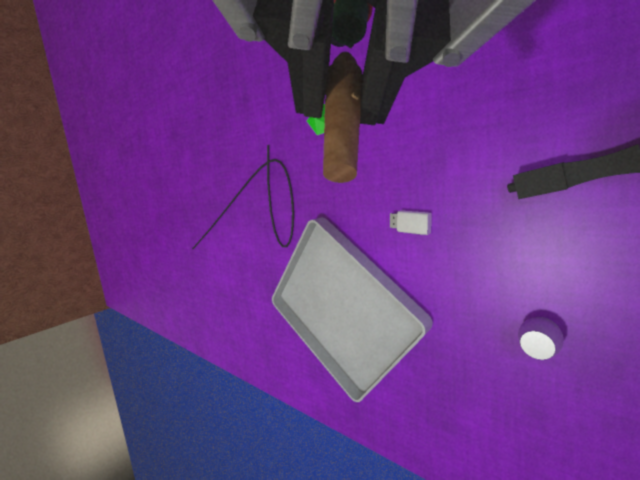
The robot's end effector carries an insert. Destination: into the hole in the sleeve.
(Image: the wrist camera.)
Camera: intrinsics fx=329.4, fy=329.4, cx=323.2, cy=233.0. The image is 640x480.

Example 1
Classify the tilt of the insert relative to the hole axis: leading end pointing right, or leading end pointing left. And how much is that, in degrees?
4° left
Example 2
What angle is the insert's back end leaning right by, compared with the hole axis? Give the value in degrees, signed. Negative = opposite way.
+4
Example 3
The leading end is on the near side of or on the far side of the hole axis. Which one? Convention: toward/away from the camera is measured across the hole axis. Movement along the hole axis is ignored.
far side
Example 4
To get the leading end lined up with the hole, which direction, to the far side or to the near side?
near side
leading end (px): x=345, y=57
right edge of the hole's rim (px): x=362, y=31
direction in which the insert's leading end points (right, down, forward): [0.06, -0.92, 0.39]
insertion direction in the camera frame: [0.12, -0.91, 0.39]
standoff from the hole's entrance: 4 mm
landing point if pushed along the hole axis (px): x=346, y=50
